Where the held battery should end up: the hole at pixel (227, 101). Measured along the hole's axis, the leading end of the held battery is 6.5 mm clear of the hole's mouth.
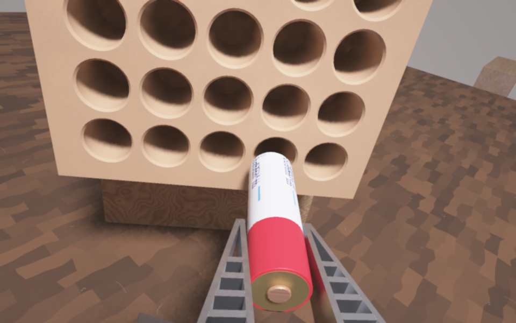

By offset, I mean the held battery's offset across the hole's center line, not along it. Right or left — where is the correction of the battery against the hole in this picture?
Left
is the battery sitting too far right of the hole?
yes
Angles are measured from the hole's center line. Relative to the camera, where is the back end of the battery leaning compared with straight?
Toward the camera
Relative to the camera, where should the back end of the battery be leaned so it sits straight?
Away from the camera
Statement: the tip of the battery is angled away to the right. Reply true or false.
true
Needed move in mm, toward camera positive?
35.9 mm
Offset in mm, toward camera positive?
-35.9 mm
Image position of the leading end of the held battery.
(270, 170)
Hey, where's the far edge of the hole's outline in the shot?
(231, 122)
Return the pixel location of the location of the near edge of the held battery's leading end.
(268, 152)
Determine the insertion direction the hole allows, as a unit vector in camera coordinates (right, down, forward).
[-0.07, -0.54, 0.84]
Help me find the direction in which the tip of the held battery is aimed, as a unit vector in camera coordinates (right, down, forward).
[0.00, -0.52, 0.86]
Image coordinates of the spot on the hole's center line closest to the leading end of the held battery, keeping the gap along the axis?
(227, 107)
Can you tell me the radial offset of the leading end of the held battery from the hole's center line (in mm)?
39.2
